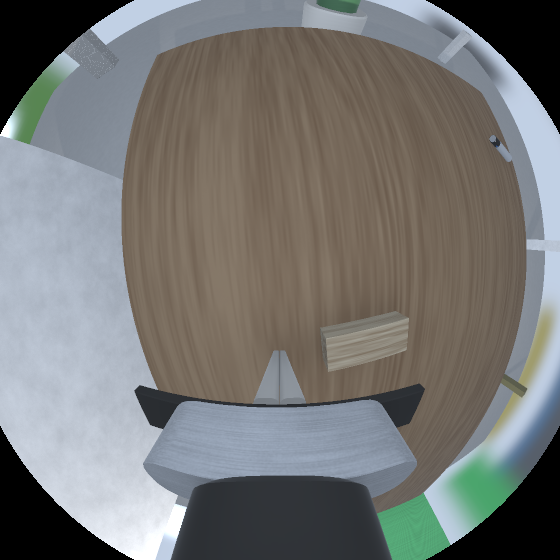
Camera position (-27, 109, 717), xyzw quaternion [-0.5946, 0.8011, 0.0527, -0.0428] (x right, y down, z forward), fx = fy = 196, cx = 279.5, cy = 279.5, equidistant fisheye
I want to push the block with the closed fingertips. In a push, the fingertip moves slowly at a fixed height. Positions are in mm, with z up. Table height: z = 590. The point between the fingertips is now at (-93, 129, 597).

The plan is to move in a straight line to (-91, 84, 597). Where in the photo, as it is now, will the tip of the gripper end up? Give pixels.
(341, 334)

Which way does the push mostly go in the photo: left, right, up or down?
right

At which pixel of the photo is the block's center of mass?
(365, 340)

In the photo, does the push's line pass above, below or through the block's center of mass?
Above it

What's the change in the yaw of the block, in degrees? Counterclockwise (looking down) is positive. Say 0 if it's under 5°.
-12

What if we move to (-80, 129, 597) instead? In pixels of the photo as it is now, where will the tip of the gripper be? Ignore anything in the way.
(273, 339)
